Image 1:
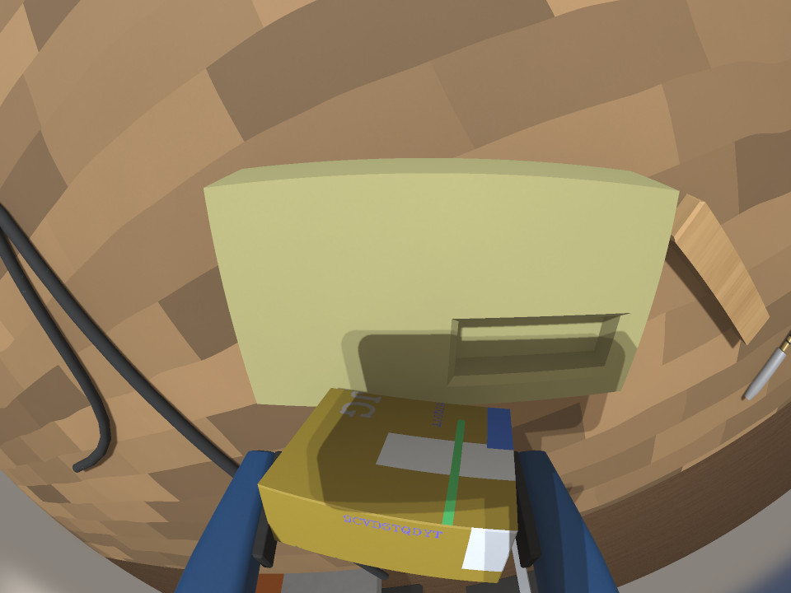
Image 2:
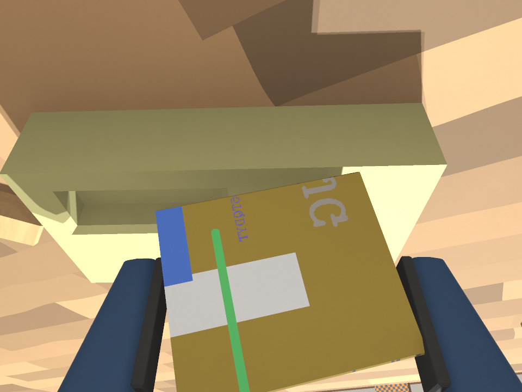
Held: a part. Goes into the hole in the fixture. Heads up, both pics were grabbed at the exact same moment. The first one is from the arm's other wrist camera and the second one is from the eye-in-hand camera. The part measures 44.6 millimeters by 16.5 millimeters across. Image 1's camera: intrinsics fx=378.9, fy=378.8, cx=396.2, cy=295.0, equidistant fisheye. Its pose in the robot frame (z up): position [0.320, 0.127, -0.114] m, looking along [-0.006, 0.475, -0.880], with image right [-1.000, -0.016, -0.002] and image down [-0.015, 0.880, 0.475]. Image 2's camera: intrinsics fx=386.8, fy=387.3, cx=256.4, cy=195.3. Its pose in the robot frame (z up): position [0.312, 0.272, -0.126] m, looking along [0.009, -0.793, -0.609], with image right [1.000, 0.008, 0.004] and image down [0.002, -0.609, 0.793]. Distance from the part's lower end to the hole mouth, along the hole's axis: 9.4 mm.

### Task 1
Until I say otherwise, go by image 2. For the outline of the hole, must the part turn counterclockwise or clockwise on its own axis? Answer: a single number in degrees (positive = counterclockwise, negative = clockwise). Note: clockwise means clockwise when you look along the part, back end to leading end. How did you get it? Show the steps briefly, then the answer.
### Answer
Across its leading end, its midline runs from [163, 224] to [350, 187]
Matched to the hole, that would run from [163, 224] to [350, 186]
So it's rolled about 1° clockwise
Answer: +1

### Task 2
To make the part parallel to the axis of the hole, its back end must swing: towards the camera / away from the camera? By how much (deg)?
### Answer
Towards, 10°

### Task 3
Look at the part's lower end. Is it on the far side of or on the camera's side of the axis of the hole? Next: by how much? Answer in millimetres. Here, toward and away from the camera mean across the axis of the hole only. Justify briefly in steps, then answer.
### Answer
Image 2: leading end at [259, 205], hole at [143, 213]
Image 1: leading end at [416, 426], hole at [542, 351]
Let g be the gap along the axis, d the offset away from image 2's camera, and s the offset to the right in image 2
s ≈ 28.8 mm
In image 2 it looks -6.7 mm out along the axis: 0.83 g + 0.54 d - 0.08 s = -6.7
In image 1 it looks 3.0 mm out along the axis: 0.67 g - 0.52 d - 0.52 s = 3.0
Solving: g = 9.4 mm, d = -22.5 mm
Answer: Camera's side, 22.5 mm

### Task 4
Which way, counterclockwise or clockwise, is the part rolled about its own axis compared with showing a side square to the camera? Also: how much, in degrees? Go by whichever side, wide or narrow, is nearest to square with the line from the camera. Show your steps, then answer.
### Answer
Across its leading end, its midline runs from [163, 224] to [350, 187]
Square to the camera, that would run from [166, 228] to [352, 182]
So it's rolled about 7° clockwise
Answer: Clockwise, 7°

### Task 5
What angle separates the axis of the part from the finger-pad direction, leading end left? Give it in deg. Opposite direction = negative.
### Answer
+12

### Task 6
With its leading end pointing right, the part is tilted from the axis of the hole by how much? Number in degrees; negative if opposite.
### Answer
-14

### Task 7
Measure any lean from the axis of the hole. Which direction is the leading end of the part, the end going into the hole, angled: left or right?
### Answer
left
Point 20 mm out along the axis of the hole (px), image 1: [569, 404]
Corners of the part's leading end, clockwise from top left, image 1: [331, 387], [509, 408], [499, 460], [334, 438]
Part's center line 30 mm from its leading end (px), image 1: [389, 513]
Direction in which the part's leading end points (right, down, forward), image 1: [0.21, -0.26, 0.94]
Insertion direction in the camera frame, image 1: [0.00, -0.47, 0.88]
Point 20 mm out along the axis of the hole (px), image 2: [128, 279]
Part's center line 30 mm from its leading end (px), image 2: [291, 339]
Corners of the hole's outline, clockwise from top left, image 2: [49, 196], [220, 192], [226, 228], [75, 231]
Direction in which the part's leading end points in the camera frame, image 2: [-0.22, -0.89, 0.41]
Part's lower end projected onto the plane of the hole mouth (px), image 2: [259, 174]
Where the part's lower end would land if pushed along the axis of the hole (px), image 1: [415, 401]
